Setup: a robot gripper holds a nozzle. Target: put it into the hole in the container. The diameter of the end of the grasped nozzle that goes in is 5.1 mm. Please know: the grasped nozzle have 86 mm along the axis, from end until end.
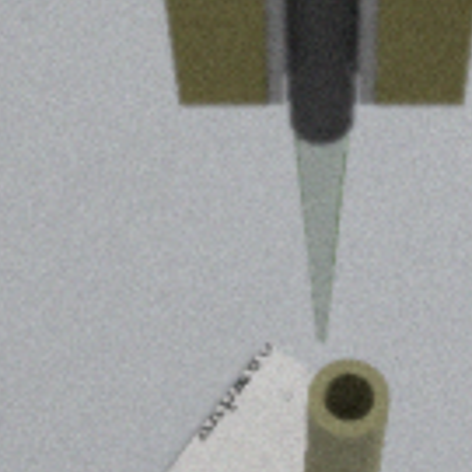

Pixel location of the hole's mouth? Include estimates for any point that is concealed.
(348, 397)
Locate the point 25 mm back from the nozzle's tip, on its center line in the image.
(321, 230)
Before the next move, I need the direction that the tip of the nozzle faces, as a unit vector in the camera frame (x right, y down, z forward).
[0.00, 0.49, 0.87]
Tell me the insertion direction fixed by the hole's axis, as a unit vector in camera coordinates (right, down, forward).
[-0.02, 0.49, 0.87]
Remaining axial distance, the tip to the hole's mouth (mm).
7.5 mm
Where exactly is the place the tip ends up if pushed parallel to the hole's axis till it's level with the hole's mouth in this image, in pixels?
(320, 366)
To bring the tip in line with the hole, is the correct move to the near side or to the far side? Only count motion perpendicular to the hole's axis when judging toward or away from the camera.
Near side
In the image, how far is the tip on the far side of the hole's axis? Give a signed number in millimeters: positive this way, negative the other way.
3.5
